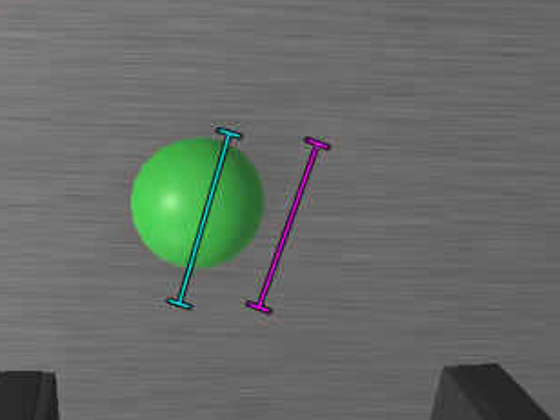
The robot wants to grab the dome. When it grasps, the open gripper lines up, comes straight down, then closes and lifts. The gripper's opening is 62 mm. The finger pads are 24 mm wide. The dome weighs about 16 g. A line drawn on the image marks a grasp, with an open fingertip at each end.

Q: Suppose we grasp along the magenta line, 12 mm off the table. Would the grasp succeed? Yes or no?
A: No
